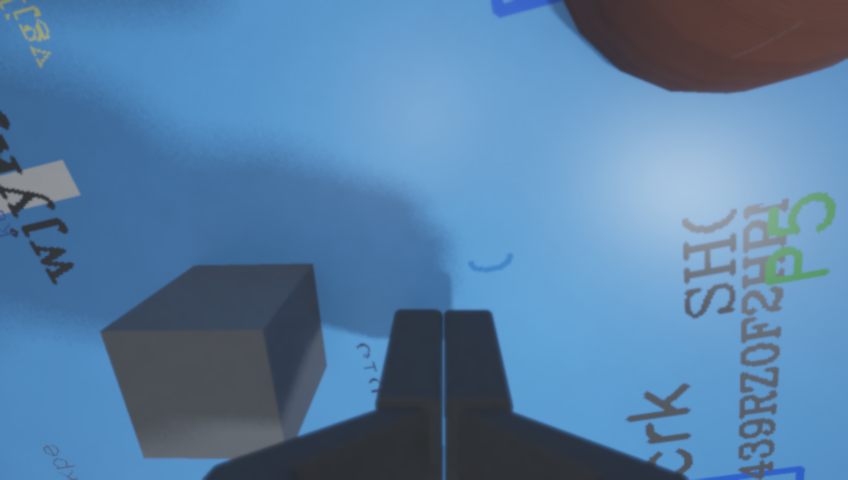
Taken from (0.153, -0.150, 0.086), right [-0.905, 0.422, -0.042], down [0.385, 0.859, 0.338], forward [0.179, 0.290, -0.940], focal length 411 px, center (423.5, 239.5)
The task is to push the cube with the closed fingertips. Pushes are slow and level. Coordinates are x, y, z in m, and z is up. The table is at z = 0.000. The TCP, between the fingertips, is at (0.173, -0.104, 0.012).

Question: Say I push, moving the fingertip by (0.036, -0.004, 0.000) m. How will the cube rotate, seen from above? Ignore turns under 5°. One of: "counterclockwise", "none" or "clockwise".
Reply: clockwise

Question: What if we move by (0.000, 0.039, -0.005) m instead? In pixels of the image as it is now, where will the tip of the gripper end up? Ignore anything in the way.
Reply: (506, 453)

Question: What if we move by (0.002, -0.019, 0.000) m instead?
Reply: (392, 271)

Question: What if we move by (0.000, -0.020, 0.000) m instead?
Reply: (402, 266)
